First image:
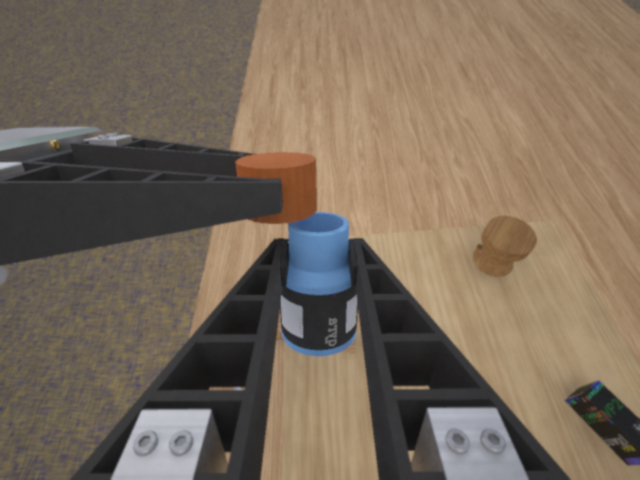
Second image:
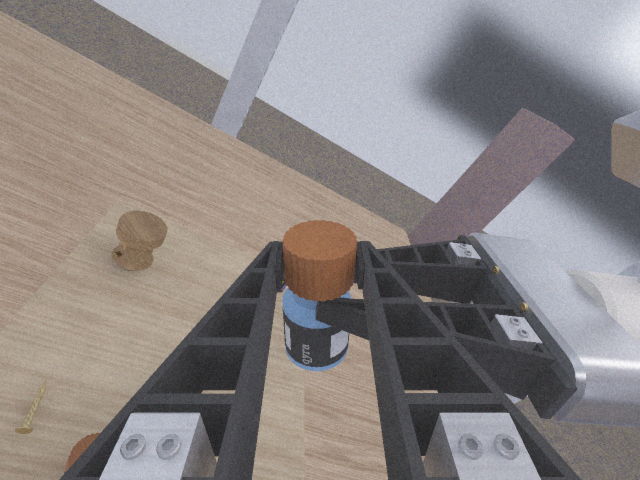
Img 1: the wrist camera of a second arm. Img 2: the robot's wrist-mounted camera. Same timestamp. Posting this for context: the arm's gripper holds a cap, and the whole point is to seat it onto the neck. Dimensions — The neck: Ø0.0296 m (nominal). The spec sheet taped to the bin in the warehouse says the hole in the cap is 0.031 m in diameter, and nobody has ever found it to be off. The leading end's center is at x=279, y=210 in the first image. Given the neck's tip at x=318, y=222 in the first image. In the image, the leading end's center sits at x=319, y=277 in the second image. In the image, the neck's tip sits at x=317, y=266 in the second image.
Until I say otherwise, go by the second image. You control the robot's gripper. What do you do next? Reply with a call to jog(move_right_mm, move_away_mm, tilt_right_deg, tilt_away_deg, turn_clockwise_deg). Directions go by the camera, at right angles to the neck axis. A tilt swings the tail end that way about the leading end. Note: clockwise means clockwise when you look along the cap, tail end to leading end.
jog(-1.2, 18.2, 0, 1, 0)
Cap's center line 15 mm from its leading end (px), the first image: x=277, y=178
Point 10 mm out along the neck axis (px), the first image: x=318, y=202
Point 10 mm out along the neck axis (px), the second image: x=317, y=251
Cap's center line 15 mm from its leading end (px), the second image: x=319, y=253
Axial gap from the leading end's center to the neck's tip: 6.6 mm
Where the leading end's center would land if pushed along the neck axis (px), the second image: x=319, y=287
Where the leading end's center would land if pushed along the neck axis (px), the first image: x=280, y=223
